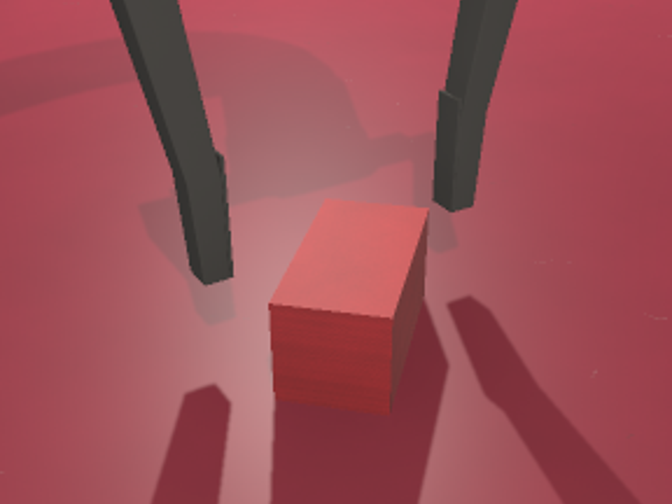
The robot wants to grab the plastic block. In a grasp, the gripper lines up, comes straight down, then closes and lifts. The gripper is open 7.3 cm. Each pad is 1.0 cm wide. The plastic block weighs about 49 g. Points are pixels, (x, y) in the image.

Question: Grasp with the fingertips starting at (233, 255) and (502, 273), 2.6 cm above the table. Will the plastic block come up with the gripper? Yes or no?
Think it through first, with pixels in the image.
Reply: Way in: clear.
The fingers overlap it by 0.4 cm from their tips.
Width at the pads: 3.1 cm
Once gripped, the pads press on it head-on.
Weight: about 49 g
Center of mass: (355, 299), 0.1 cm horizontally from the middle of where it's gripped
The pads can hold that.
Answer: Yes
